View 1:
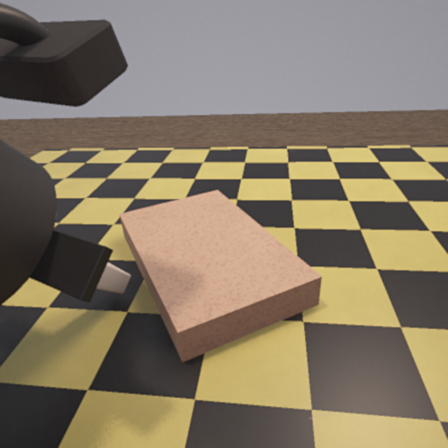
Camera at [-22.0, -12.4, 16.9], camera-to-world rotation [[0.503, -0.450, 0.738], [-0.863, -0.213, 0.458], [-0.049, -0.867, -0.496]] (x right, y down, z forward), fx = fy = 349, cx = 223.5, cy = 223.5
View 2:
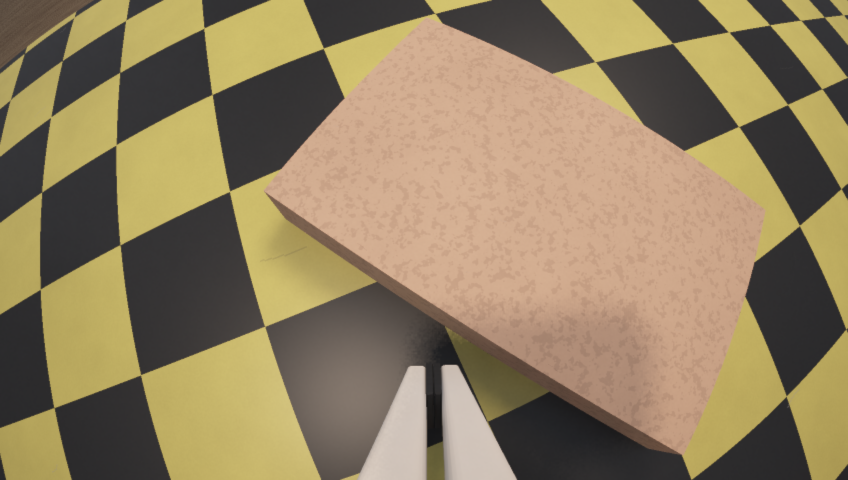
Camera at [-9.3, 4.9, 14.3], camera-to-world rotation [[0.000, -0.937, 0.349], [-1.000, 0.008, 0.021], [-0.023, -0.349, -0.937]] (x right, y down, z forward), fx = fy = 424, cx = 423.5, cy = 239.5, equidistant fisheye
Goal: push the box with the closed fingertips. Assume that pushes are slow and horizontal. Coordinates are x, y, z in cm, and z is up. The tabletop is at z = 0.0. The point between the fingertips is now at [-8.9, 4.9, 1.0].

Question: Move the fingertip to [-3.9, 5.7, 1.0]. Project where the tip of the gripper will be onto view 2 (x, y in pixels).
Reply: [410, 228]

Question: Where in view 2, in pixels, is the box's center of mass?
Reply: [540, 211]

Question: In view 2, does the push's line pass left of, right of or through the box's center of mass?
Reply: Left of it

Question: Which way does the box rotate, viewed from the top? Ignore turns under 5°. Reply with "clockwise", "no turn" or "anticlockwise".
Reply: clockwise

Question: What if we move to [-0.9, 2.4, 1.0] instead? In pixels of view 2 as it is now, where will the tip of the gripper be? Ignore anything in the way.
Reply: [500, 153]

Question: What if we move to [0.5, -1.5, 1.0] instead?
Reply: [591, 128]
